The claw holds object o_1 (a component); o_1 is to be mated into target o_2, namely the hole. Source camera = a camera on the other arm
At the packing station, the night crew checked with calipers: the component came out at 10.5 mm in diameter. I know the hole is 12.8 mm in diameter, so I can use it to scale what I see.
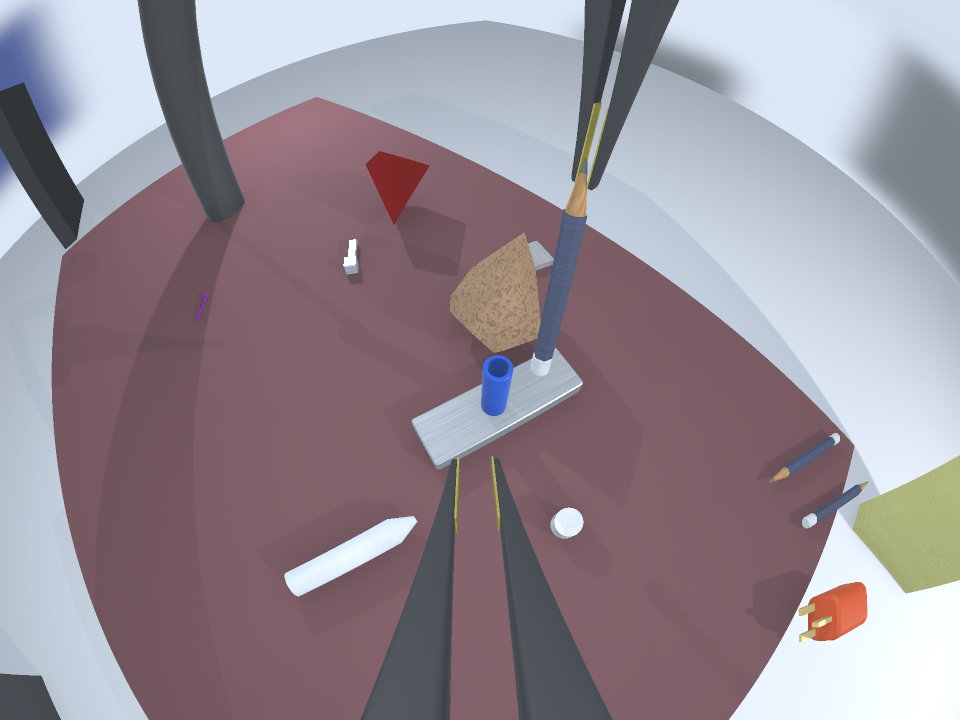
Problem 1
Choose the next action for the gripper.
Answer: Swing the component's back end 14 degrees nearer to the camera, pivoting on its leading end. Move the component 23.1 mm to the left. Then push it straight in.
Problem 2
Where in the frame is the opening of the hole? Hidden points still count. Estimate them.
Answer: (498, 367)
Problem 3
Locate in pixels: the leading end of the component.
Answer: (539, 370)
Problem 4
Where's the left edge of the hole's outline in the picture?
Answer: (487, 365)
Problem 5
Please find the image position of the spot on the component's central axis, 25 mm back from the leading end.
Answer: (547, 336)
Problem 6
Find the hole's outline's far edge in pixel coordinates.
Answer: (500, 358)
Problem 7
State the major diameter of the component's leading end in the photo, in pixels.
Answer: 15
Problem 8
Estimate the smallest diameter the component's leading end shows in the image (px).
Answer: 11
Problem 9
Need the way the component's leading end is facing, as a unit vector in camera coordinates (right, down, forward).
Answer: [-0.07, 0.71, 0.70]
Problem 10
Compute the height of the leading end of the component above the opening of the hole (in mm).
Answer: 7.7
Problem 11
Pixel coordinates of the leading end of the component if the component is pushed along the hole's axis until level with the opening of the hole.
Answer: (537, 376)
